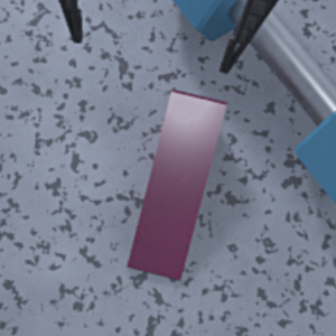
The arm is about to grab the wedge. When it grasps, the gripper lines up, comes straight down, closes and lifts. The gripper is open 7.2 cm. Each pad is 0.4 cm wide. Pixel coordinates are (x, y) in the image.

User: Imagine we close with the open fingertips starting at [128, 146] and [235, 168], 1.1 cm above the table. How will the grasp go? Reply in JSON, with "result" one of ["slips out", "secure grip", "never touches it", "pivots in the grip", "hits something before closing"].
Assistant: {"result": "secure grip"}
